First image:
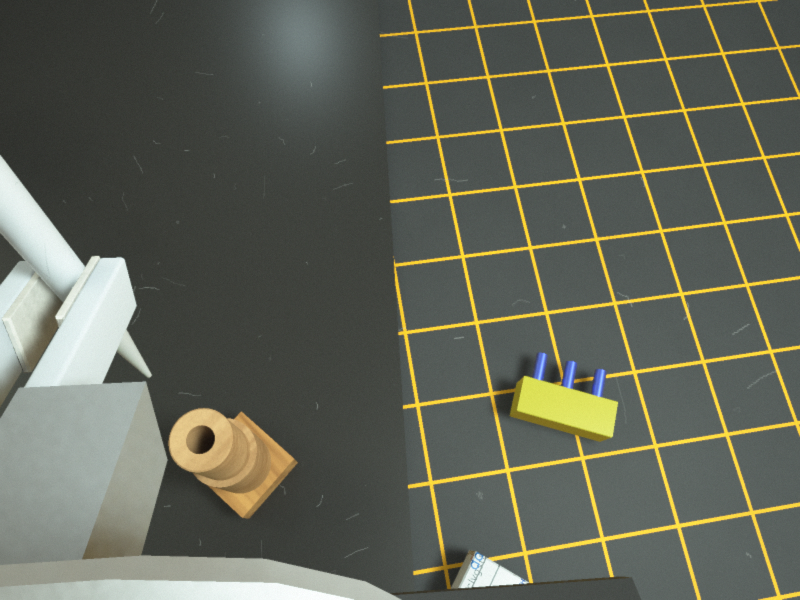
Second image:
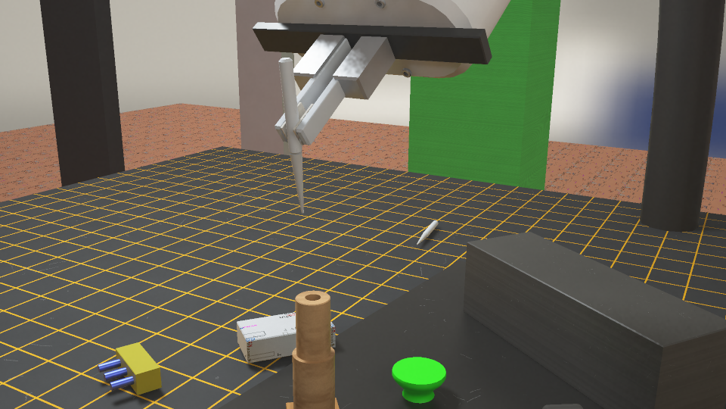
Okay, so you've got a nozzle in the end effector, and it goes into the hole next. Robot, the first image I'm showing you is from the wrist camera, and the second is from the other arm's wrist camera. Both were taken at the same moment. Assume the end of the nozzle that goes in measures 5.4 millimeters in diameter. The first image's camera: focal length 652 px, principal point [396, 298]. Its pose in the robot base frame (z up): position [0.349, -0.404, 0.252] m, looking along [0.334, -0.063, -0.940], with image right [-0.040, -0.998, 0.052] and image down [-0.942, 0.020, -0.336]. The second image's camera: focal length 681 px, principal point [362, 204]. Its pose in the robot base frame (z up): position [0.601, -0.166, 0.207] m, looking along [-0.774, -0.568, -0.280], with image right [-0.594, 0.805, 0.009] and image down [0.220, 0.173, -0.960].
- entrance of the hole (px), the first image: [200, 439]
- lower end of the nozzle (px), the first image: [148, 375]
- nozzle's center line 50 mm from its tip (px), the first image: [39, 243]
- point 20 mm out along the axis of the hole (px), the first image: [181, 428]
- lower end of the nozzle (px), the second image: [302, 212]
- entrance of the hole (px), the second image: [312, 297]
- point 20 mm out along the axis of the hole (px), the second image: [312, 258]
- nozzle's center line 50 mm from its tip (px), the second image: [290, 104]
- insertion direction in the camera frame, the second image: [-0.01, 0.96, 0.28]
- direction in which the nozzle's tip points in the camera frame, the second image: [0.07, 0.92, 0.40]
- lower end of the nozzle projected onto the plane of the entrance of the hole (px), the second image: [304, 302]
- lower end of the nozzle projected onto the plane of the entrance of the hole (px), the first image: [198, 412]
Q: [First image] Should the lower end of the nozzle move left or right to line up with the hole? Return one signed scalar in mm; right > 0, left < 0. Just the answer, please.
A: +1
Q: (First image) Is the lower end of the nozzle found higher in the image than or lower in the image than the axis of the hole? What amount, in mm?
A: higher, 7 mm
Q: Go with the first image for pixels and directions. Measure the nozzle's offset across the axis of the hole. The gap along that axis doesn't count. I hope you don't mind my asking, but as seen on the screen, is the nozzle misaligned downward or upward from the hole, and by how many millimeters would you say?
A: Upward, 7 mm
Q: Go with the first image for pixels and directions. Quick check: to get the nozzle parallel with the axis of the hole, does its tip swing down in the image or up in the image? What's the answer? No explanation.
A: up
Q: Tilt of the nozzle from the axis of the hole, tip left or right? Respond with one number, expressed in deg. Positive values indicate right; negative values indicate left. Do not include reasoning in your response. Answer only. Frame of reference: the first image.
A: +1.0
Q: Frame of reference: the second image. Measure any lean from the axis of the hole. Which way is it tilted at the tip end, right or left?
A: right
